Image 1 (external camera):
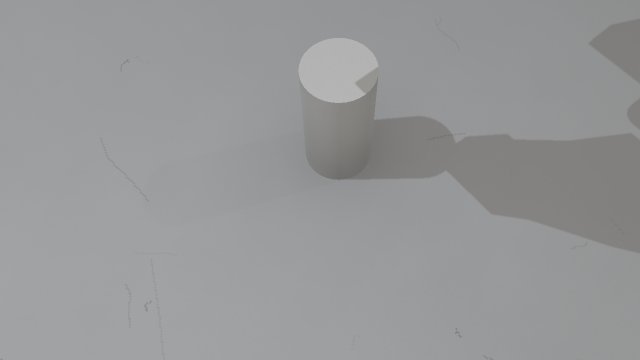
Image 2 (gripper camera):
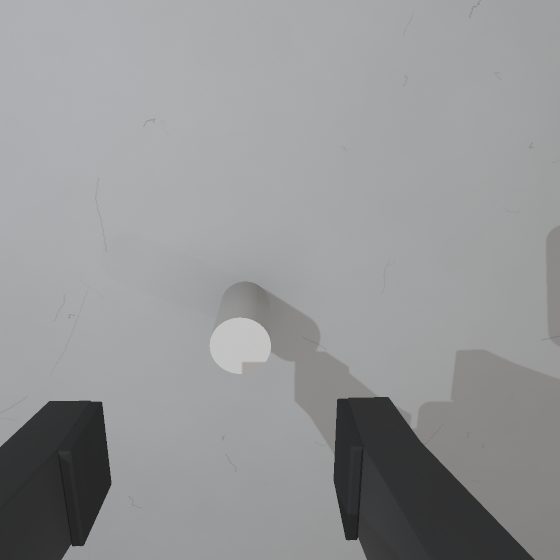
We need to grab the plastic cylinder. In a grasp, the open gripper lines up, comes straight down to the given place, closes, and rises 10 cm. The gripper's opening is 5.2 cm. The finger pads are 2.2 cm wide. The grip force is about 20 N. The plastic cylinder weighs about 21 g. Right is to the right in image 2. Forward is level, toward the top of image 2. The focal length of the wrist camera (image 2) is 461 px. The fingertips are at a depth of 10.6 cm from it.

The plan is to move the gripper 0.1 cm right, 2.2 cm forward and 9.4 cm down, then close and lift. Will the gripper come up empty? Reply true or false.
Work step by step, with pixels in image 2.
Open fingertips: (179, 255) and (305, 255)
Their height above the table: 3.2 cm
Way in: clear.
Between the pads: nothing. They close 1.0 cm to the side of it.
Answer: true

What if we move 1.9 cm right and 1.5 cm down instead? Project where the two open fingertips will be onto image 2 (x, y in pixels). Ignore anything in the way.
(201, 405) and (399, 402)

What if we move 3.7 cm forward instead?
(88, 288) and (340, 287)

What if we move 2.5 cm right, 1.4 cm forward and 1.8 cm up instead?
(207, 437) and (487, 433)
